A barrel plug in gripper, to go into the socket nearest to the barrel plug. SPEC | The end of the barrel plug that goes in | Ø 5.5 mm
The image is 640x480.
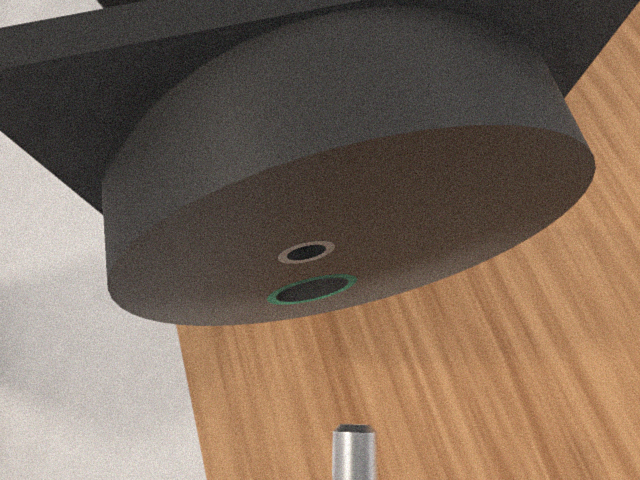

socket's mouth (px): (306, 252)
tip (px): (354, 424)
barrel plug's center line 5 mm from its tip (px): (355, 469)
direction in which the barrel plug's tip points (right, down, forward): [0.02, -0.93, 0.36]
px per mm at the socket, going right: 6.6
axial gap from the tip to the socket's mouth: 24.8 mm
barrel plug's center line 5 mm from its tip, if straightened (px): (365, 468)
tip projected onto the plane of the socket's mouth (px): (311, 241)
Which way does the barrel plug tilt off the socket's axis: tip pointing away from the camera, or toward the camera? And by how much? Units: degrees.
away, 1 deg
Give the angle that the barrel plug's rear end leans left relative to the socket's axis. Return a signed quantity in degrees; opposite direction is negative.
14
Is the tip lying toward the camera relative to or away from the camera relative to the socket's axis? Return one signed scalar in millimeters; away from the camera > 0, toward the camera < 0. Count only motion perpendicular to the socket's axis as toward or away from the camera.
-4.1
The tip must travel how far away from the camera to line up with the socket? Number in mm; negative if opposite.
4.1
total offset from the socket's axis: 4.2 mm
